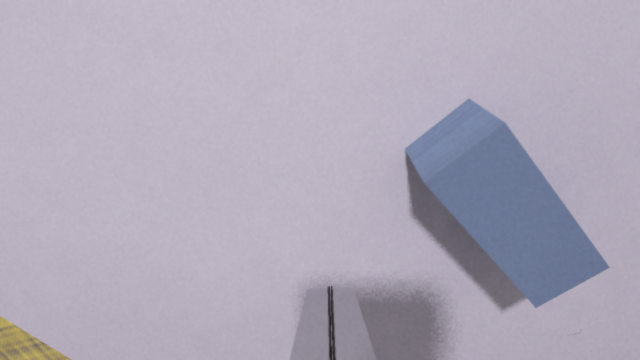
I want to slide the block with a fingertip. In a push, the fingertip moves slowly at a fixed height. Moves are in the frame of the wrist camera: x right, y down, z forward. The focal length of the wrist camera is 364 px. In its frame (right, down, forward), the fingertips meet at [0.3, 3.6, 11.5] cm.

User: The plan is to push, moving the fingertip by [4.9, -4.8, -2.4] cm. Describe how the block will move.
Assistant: It slides, and turns clockwise by about 55° (seen from above).

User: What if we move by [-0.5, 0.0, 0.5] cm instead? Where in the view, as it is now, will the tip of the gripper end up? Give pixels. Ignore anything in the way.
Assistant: [316, 287]

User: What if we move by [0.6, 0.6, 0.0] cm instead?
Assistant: [350, 314]

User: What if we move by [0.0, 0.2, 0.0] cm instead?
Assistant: [330, 299]
